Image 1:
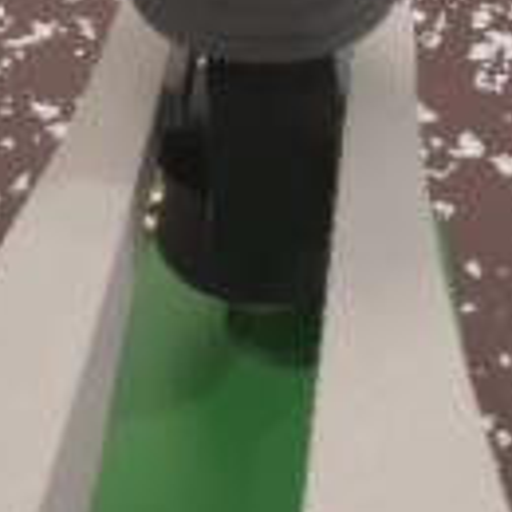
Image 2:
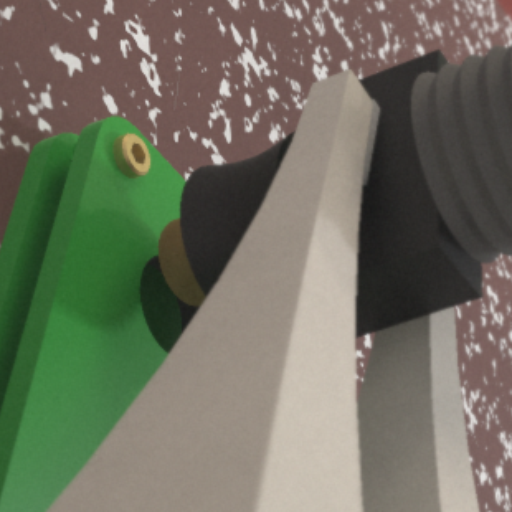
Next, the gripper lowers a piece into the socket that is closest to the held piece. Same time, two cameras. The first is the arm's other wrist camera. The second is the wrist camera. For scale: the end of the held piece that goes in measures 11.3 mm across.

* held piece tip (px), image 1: (262, 271)
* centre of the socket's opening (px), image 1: (292, 317)
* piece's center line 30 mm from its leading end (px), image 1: (264, 45)
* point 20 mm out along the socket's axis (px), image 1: (306, 177)
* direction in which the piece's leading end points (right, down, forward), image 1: [-0.09, 0.77, 0.63]
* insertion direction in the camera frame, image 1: [-0.14, 0.77, 0.62]
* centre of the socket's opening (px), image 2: (172, 306)
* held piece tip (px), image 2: (185, 264)
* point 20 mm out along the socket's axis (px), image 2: (315, 263)
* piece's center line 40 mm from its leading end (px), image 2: (476, 161)
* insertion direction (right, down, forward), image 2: [-0.93, 0.28, 0.23]
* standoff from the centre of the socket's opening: 3.3 mm
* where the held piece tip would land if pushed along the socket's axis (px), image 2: (162, 271)
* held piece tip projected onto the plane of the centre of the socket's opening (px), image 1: (260, 293)
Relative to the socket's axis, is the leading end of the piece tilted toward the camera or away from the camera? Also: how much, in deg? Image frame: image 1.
0°
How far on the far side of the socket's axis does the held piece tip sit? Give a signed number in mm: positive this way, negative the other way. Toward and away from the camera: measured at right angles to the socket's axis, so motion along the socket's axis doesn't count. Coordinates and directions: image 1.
3.0
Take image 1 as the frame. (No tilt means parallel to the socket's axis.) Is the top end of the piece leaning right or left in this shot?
Left.
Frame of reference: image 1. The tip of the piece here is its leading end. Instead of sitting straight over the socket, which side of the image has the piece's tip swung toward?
Right
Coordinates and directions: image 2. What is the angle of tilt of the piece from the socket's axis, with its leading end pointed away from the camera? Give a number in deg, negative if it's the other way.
2
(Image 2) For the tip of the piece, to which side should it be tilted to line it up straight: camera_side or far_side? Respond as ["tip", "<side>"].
["tip", "camera_side"]
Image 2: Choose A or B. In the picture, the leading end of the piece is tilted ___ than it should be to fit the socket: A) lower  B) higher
A
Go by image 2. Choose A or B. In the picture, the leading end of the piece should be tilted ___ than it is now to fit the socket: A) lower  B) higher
B
